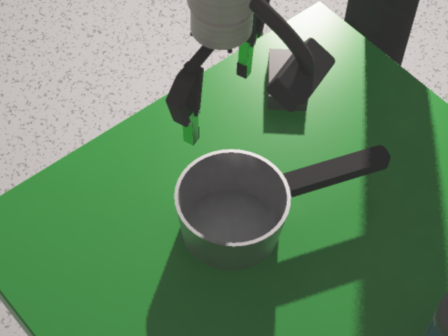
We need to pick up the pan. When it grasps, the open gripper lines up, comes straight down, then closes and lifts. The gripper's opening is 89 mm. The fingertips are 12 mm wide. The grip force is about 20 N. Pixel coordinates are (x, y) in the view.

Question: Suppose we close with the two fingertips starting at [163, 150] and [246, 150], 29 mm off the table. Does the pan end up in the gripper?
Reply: No.
